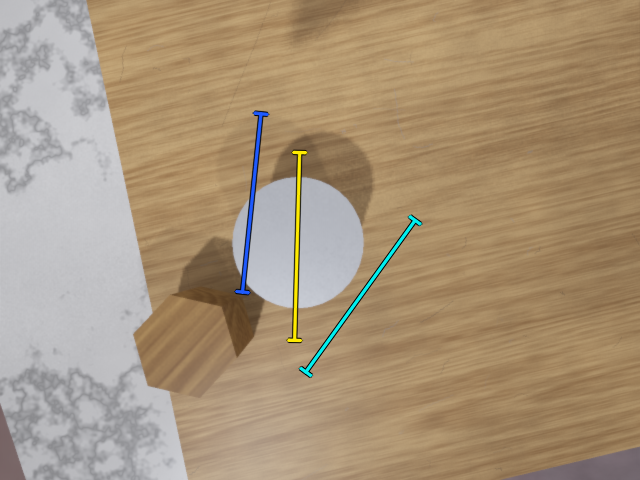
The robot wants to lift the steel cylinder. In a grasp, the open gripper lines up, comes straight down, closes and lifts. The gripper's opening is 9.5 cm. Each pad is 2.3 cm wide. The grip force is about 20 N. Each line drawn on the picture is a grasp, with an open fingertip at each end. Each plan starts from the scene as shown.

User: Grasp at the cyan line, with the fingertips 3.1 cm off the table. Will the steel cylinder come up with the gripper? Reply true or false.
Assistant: false

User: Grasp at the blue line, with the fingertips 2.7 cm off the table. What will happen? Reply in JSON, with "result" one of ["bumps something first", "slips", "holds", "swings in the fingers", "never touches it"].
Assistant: {"result": "bumps something first"}
